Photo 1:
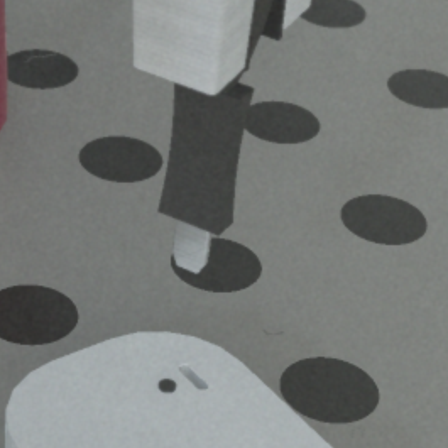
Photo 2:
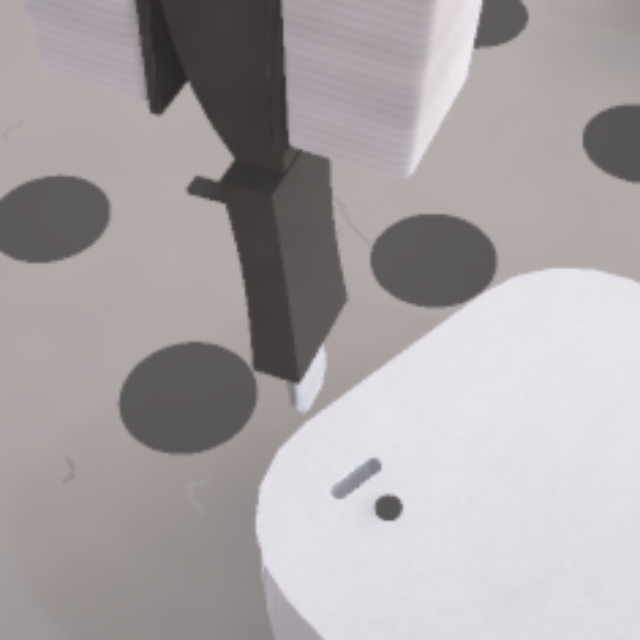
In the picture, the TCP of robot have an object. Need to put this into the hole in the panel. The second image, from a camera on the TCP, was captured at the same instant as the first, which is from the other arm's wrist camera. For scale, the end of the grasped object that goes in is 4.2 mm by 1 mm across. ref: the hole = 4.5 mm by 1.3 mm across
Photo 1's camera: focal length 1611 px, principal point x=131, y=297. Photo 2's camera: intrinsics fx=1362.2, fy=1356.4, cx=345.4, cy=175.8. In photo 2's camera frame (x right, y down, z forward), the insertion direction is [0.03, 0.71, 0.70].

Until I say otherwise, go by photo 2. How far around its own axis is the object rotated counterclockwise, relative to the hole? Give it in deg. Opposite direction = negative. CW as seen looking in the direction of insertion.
25

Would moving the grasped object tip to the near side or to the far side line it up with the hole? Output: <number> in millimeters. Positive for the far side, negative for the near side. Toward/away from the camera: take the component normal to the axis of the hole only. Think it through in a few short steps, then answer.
Photo 2: leading end at x=310, y=397, hole at x=355, y=477
Photo 1: leading end at x=187, y=267, hole at x=193, y=376
Let g be the gap along the axis, d the offset away from photo 2's camera, and s the offset to the right in photo 2
s ≈ -2.8 mm
In photo 2 it looks 5.3 mm out along the axis: 0.55 g + 0.84 d + 0.02 s = 5.3
In photo 1 it looks 11.5 mm out along the axis: 0.76 g + 0.03 d - 0.65 s = 11.5
Solving: g = 12.8 mm, d = -2.0 mm
=> 2.0

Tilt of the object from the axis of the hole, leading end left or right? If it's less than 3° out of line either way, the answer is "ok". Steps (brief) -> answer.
Leading end at x=310, y=397
30 mm back along its center line: x=260, y=36
If it were straight, that would be at x=282, y=41
The difference has a component of 21.9 px left
At about 19.78 px/mm, that's 21.9 / 19.78 = 1.1 mm
Its upper end leans asin(1.1 / 30) = 2° that way, so its leading end points right
=> ok

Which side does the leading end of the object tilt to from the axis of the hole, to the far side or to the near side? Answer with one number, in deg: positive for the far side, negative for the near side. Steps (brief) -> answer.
Leading end at x=310, y=397
30 mm back along its center line: x=260, y=36
If it were straight, that would be at x=282, y=41
The difference has a component of 7.5 px to the far side
At about 12.3 px/mm, that's 7.5 / 12.3 = 0.6 mm
Its upper end leans asin(0.6 / 30) = 1° that way, so its leading end points to the near side
=> -1

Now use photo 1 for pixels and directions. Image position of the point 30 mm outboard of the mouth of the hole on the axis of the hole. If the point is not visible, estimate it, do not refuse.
x=222, y=148

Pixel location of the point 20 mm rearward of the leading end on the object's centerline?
x=211, y=104

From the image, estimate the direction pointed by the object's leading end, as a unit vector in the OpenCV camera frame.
[-0.10, 0.80, 0.59]

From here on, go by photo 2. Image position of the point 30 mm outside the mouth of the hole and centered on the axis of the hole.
x=343, y=190

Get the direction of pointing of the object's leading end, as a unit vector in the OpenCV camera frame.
[0.07, 0.73, 0.68]

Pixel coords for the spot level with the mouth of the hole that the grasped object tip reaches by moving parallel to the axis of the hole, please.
x=318, y=503

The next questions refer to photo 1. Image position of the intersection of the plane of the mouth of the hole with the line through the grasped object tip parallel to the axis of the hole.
x=177, y=358

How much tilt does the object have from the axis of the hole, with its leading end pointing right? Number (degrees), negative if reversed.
-1

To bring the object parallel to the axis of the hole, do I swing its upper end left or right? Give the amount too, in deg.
Left, 1°
